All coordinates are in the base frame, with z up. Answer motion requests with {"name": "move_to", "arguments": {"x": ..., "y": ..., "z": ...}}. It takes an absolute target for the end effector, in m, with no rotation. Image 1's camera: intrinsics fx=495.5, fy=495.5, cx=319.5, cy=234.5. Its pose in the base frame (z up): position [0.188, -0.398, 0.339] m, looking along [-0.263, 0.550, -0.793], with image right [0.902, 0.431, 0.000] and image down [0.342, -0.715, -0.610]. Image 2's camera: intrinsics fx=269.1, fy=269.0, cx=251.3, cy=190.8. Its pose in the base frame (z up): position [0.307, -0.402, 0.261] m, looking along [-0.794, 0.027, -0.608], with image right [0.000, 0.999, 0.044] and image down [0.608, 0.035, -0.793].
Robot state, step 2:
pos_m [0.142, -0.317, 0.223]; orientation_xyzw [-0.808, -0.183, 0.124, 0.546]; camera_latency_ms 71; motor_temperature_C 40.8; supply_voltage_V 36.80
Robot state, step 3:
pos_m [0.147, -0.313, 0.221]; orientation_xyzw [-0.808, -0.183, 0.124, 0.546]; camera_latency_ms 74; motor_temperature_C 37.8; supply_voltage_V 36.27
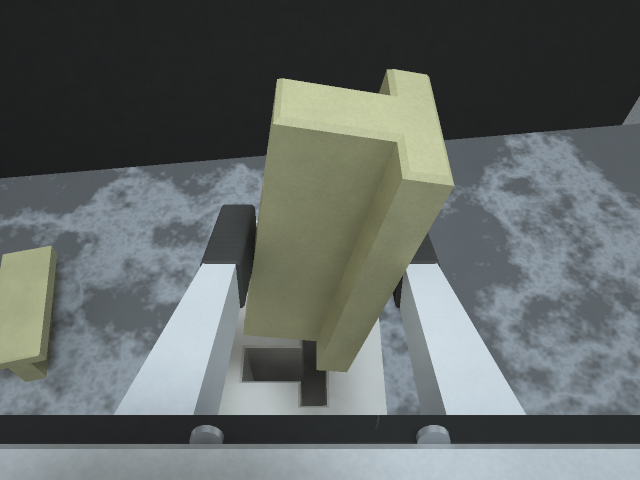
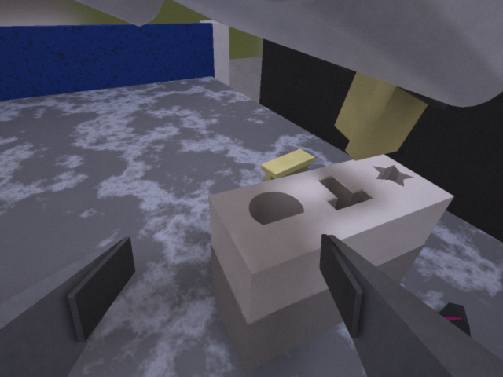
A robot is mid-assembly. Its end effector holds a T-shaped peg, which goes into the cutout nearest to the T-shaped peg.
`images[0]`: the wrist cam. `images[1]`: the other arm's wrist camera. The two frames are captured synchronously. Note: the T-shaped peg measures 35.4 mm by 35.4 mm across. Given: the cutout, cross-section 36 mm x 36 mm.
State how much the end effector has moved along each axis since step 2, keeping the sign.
[0.005, 0.004, -0.002]
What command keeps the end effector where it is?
{"name": "move_to", "arguments": {"x": 0.147, "y": -0.313, "z": 0.221}}
